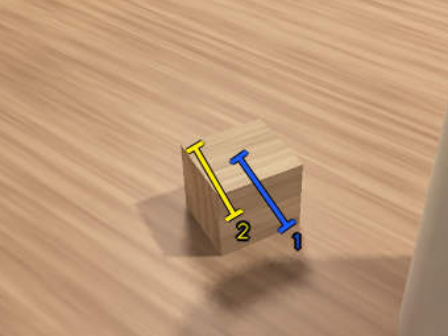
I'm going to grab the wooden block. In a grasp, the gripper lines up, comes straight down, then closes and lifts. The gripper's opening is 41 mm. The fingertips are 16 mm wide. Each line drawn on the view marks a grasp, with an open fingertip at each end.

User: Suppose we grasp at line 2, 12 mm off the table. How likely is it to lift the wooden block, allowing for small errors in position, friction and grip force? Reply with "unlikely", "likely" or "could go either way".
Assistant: unlikely
